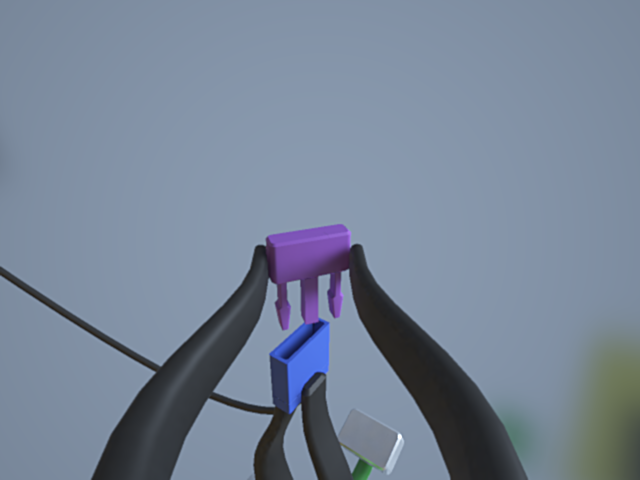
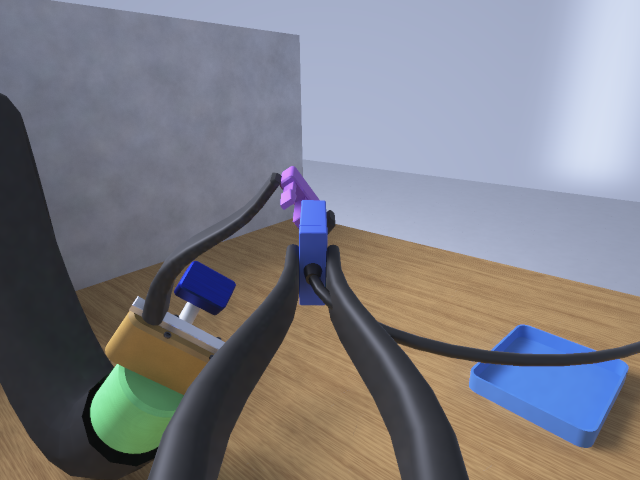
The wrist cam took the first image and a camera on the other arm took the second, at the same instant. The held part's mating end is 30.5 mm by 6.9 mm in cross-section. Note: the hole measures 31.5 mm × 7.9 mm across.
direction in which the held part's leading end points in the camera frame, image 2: [0.01, 0.47, -0.88]
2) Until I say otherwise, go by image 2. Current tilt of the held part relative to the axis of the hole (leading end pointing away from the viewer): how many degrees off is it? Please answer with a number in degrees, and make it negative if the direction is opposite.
0
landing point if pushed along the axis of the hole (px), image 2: (300, 235)
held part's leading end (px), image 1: (309, 319)
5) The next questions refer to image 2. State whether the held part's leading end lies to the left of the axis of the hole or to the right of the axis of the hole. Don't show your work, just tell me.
left
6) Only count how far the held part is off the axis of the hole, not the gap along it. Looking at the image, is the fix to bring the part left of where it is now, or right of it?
The fix is to bring it right.
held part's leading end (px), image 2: (301, 222)
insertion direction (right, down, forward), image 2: [0.01, 0.47, -0.88]
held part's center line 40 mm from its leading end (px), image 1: (308, 241)
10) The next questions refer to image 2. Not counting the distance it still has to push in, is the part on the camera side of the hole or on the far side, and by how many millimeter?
On the far side, 1.3 mm.
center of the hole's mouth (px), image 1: (300, 337)
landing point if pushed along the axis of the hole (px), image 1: (309, 343)
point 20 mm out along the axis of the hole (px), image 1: (300, 303)
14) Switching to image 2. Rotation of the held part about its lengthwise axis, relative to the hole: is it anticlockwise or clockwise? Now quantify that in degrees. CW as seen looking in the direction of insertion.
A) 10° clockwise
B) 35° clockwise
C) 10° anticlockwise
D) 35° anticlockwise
B
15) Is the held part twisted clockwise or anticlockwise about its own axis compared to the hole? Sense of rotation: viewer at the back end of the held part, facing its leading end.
clockwise
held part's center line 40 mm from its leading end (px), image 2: (303, 193)
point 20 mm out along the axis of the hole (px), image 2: (313, 216)
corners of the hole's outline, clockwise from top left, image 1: (273, 353), (313, 317), (325, 323), (286, 360)
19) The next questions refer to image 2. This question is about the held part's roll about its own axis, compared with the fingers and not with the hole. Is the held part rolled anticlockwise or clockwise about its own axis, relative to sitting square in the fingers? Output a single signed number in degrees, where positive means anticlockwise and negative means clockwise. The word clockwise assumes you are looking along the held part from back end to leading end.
19
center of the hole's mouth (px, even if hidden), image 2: (313, 234)
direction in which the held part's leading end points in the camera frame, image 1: [-0.01, 0.88, 0.47]
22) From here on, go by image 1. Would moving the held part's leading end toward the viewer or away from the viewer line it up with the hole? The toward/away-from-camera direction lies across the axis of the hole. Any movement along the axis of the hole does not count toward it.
away
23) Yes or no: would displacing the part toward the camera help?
No
